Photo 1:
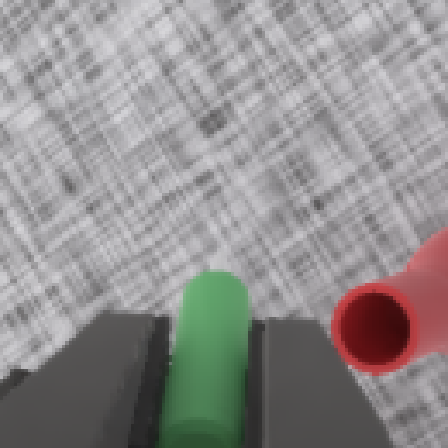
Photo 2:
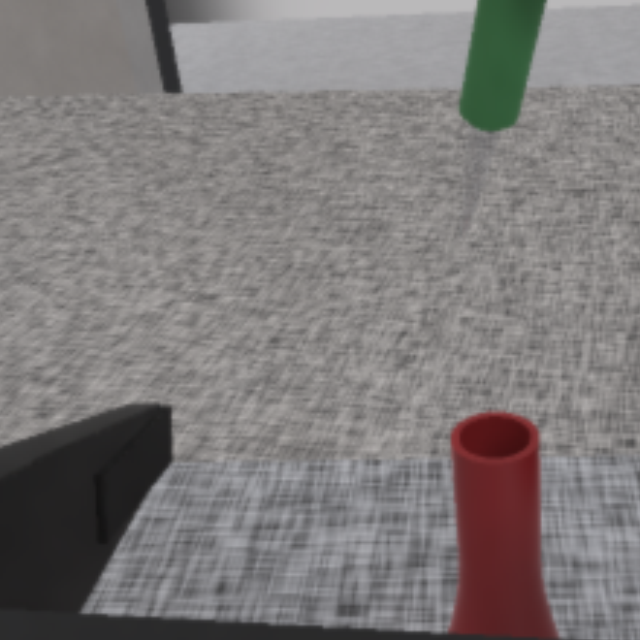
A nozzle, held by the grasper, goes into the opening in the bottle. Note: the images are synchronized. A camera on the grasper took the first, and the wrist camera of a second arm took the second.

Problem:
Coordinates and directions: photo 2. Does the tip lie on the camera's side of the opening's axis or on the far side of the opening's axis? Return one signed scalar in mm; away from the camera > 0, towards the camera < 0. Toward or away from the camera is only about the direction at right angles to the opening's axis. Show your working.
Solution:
Photo 2: tip at x=462, y=236, opening at x=494, y=436
Photo 1: tip at x=221, y=250, opening at x=374, y=329
Let g be the gap along the axis, d the offset away from photo 2's camera, and s the offset to the right in photo 2
s ≈ -3.6 mm
In photo 2 it looks 32.6 mm out along the axis: 0.81 g + 0.58 d + 0.01 s = 32.6
In photo 1 it looks -18.1 mm across the axis (down is positive): -0.98 d - 0.21 s = -18.1
Solving: g = 26.5 mm, d = 19.2 mm
Answer: 19.2
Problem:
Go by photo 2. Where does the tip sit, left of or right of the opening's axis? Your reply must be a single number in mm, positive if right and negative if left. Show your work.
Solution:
Tip at x=462, y=236, opening at x=494, y=436
Gap along the axis ≈ 26.4 mm
Pushed straight in, it lands at x=470, y=373
Its miss has a component of 21.6 px left
Scale that way ≈ 5.98 px/mm
Offset = 21.6 / 5.98 = 3.6 mm
Answer: -3.6
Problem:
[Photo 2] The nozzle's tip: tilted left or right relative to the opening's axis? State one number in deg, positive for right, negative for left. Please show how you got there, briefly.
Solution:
Tip at x=462, y=236
30 mm back along its center line: x=494, y=82
If it were straight, that would be at x=452, y=49
The difference has a component of 40.0 px right
At about 7.02 px/mm, that's 40.0 / 7.02 = 5.7 mm
Its rear end leans asin(5.7 / 30) = 11° that way, so its tip points left
Answer: -11
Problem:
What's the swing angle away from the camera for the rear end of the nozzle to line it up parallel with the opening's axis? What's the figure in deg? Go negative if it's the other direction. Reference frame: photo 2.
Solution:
21
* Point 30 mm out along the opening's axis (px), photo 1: x=306, y=356
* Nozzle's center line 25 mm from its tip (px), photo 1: x=215, y=302
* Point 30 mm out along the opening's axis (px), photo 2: x=487, y=265
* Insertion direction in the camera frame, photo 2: [0.09, 0.87, 0.48]
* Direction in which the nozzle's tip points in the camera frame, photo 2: [-0.08, 0.63, 0.77]
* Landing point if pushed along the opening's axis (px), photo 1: x=288, y=237
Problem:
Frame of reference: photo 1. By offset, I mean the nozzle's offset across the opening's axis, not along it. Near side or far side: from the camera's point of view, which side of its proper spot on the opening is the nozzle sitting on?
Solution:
Far side
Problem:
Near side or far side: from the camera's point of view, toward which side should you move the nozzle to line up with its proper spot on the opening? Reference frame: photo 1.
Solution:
Near side
